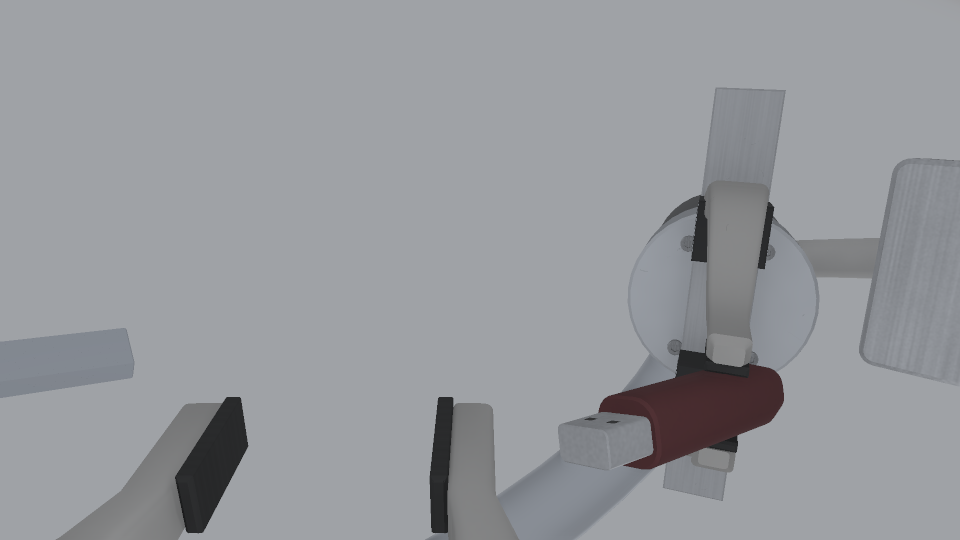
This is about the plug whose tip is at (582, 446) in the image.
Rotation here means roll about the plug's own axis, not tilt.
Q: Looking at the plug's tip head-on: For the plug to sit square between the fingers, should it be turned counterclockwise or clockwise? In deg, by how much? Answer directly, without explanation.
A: clockwise, 17 degrees
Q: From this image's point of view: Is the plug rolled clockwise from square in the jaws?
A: no
